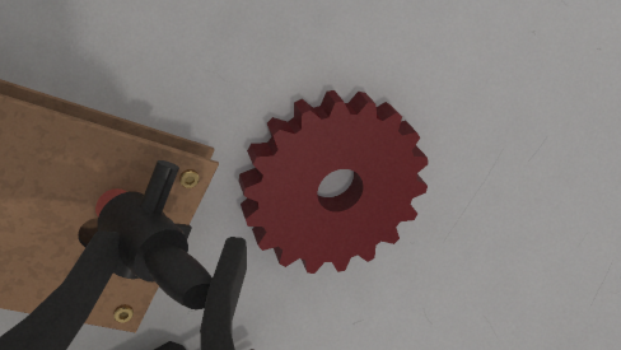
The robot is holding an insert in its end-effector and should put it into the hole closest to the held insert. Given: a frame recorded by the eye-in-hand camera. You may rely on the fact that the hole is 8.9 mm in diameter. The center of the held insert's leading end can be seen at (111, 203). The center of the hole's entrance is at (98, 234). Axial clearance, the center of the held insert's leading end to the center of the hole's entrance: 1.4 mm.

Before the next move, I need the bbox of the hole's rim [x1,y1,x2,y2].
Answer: [77, 217, 117, 250]

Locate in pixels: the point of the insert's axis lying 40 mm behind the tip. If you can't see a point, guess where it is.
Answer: (190, 286)

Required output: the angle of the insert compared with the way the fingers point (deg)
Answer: 41 degrees

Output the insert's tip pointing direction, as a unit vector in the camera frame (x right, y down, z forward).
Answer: [-0.66, -0.26, 0.71]

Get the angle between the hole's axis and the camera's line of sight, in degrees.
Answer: 32 degrees

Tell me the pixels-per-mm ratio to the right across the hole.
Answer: 4.5

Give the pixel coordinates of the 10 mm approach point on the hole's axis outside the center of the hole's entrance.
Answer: (97, 257)

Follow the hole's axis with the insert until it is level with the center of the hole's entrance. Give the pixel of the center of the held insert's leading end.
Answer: (111, 200)

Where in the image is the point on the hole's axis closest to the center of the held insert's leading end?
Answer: (98, 237)

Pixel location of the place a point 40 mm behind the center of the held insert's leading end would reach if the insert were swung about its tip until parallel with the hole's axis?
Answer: (114, 311)

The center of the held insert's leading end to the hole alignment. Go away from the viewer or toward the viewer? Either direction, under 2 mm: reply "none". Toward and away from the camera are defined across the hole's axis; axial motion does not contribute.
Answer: away

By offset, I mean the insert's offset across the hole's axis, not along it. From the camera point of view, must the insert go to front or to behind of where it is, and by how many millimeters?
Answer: To behind, 8.8 mm

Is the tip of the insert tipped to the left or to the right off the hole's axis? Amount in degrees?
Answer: left, 20 degrees

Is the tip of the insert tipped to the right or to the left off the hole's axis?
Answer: left

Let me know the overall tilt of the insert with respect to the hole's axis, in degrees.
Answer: 21 degrees

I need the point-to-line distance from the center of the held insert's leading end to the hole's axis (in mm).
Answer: 9.3 mm
